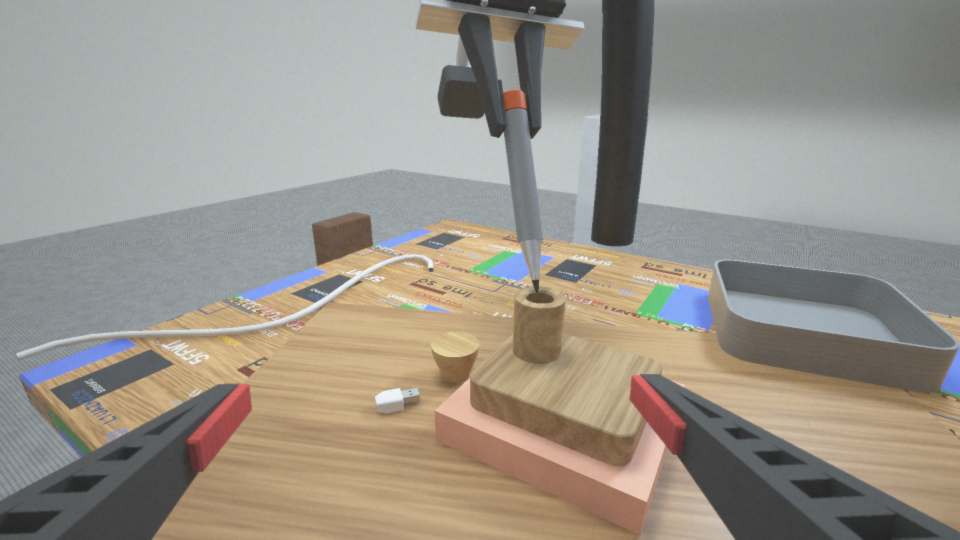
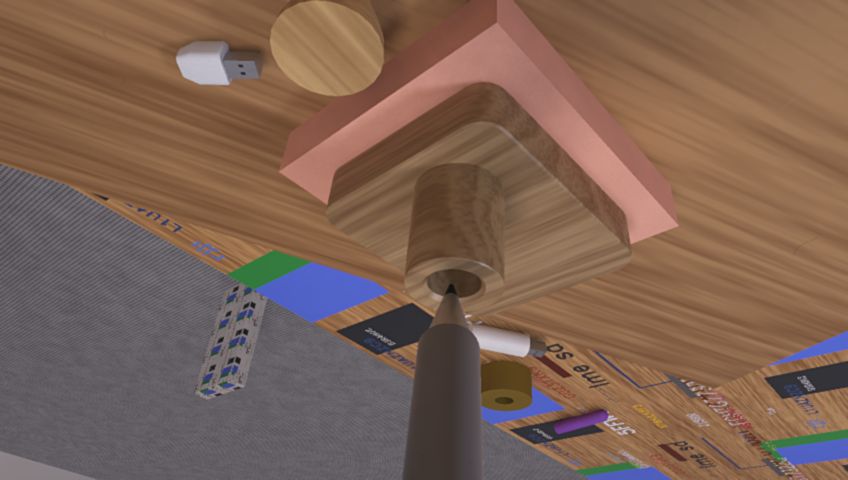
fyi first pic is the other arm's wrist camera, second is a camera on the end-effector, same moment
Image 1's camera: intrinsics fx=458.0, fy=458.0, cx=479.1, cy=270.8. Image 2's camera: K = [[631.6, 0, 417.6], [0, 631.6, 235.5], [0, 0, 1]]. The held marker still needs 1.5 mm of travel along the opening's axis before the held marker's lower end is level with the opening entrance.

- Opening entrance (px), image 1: (540, 296)
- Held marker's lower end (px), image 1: (537, 292)
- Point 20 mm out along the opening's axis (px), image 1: (541, 267)
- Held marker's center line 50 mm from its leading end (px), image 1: (527, 215)
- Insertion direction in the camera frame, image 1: [-0.01, 0.93, 0.38]
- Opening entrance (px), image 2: (453, 287)
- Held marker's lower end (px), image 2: (451, 286)
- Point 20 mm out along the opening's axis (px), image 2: (450, 343)
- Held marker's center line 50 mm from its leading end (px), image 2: (446, 390)
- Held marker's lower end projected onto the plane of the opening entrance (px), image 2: (451, 282)
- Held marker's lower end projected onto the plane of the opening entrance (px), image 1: (537, 294)

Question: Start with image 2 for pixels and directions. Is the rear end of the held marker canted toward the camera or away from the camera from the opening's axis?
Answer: Toward

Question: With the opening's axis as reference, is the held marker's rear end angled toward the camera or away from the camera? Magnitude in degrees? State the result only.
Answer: Toward, 27 degrees

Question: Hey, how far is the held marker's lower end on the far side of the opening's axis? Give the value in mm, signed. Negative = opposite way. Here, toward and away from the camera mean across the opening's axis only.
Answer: -3

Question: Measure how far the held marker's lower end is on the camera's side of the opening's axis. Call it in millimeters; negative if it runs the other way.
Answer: 3

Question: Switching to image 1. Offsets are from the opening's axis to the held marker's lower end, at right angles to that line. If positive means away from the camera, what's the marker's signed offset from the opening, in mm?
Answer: +2 mm
